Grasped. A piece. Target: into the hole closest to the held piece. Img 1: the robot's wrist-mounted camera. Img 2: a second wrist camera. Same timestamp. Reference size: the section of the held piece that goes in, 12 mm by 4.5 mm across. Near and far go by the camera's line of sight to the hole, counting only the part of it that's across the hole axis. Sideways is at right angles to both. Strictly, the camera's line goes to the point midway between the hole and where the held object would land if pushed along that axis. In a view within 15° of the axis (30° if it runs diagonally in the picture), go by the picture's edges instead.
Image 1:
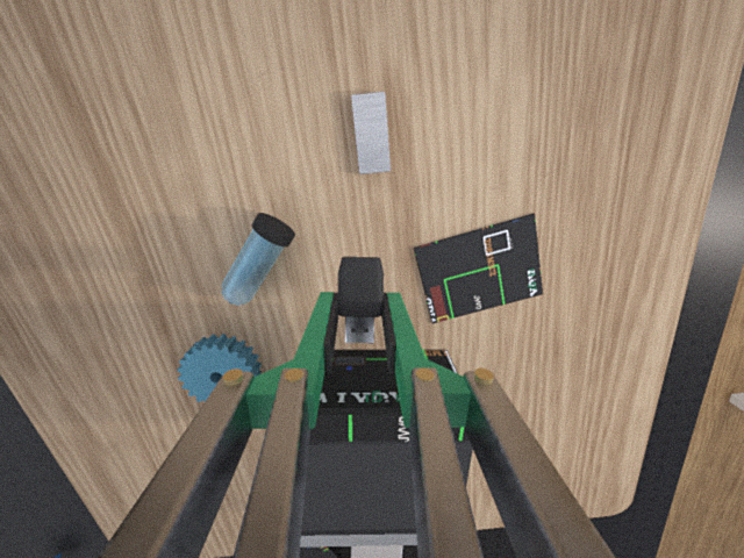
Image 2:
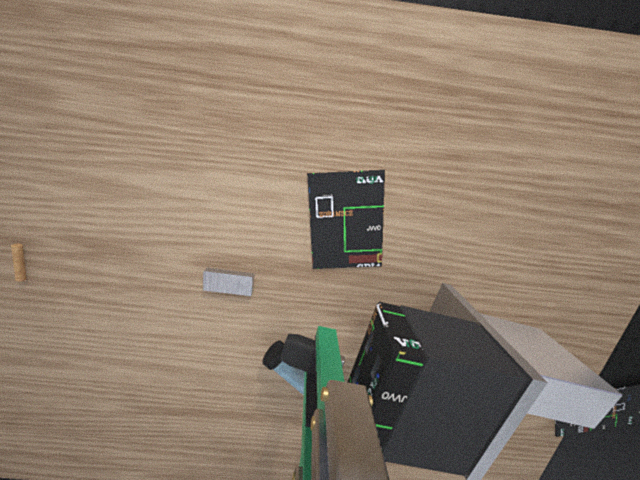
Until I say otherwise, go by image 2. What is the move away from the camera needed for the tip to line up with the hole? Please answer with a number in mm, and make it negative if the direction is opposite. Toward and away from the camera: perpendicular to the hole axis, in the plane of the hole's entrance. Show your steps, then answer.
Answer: Image 2: tip at [341, 367], hole at [355, 376]
Image 1: tip at [359, 341], hole at [349, 361]
Let g be the gap along the axis, d the offset away from image 2's camera, and s the offset downward in image 2
s ≈ -3.2 mm
In image 2 it looks 8.5 mm out along the axis: 0.95 g + 0.3 d = 8.5
In image 1 it looks 4.2 mm across the axis (right is positive): -0.66 d - 0.75 s = 4.2
Solving: g = 9.8 mm, d = -2.7 mm
Answer: 2.7

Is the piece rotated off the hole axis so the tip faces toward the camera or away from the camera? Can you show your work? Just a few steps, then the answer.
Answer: If it were straight, the piece would be seen about 75° from end-on
It's seen about 82° from end-on
Its rear end leans 82 - 75 = 7° away from the camera, so its tip points toward the camera
Answer: Toward

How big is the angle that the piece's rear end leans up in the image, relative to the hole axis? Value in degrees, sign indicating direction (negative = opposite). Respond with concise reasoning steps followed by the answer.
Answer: Tip at [341, 367]
30 mm back along its center line: [293, 349]
If it were straight, that would be at [291, 356]
The difference has a component of 7.5 px up in the image
At about 1.9 px/mm, that's 7.5 / 1.9 = 3.9 mm
Its rear end leans asin(3.9 / 30) = 7° that way, so its tip points down in the image
Answer: 7

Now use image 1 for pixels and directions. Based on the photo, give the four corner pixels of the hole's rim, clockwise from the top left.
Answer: [335, 357], [363, 357], [363, 364], [335, 364]

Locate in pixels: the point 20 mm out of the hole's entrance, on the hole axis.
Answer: [349, 319]

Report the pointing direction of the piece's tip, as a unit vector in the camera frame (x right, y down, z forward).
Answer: [-0.02, 0.99, 0.16]

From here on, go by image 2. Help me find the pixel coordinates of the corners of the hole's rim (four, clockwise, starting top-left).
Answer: [358, 365], [359, 371], [353, 387], [352, 380]

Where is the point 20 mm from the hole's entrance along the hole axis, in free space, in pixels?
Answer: [322, 369]

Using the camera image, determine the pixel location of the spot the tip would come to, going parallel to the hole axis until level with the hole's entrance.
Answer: [358, 370]

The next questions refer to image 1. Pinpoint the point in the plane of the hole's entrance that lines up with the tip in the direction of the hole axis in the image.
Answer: [359, 360]
